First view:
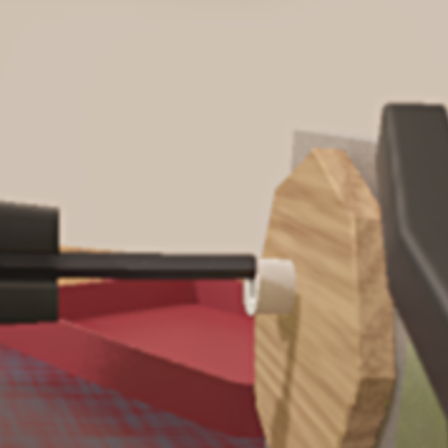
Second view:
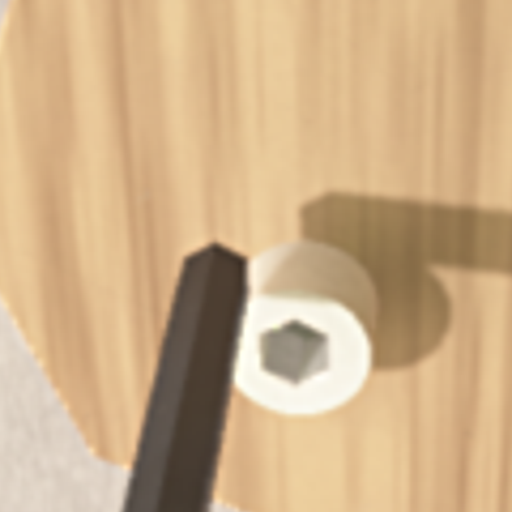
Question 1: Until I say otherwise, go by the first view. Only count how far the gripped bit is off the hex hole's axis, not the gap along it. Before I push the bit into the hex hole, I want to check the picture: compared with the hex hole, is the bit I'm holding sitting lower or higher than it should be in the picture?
higher
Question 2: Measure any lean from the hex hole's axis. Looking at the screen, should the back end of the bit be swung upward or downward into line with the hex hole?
upward
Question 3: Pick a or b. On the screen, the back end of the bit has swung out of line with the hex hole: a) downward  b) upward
a
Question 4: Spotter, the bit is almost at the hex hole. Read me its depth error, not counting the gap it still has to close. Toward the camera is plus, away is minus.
+10.5 mm
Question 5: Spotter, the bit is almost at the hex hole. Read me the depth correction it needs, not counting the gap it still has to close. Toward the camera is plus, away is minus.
-10.5 mm
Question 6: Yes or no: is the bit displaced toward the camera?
Yes
